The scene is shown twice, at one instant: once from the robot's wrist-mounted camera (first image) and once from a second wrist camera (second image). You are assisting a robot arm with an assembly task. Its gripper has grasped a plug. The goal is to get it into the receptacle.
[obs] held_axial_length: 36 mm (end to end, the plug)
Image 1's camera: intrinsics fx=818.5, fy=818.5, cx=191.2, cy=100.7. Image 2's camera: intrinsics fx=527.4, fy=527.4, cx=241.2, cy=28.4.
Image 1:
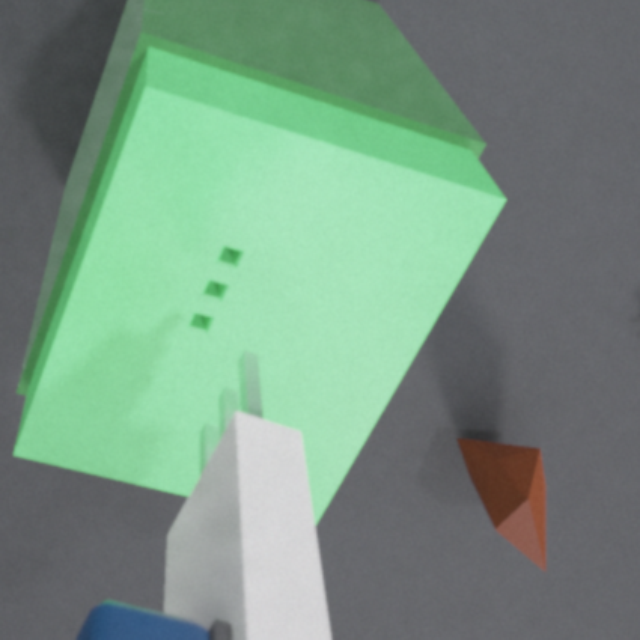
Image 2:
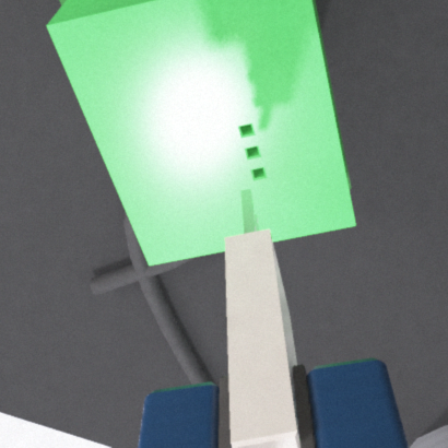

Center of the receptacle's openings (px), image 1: (214, 290)
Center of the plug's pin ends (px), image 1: (228, 394)
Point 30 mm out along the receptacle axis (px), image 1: (230, 506)
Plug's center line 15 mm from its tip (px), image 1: (233, 523)
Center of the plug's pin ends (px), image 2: (252, 218)
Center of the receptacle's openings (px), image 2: (252, 152)
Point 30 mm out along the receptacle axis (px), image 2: (262, 292)
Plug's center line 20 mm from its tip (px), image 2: (264, 336)
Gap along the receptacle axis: 16.5 mm
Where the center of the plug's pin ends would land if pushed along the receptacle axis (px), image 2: (249, 153)
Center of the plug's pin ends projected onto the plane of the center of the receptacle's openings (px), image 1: (219, 293)

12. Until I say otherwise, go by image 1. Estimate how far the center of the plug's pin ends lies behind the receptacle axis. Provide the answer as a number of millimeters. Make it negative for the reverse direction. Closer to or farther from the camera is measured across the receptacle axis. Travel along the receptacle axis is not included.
0.4

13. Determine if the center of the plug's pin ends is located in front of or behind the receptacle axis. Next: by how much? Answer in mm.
Behind, 0.4 mm

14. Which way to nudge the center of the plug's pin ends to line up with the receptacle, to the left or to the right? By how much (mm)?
Left, 0.6 mm

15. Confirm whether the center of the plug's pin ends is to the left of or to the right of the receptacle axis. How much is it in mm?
Right, 0.6 mm

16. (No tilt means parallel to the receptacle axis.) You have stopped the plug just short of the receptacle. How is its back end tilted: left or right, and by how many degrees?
Left, 1.8°

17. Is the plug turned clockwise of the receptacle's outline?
Yes.
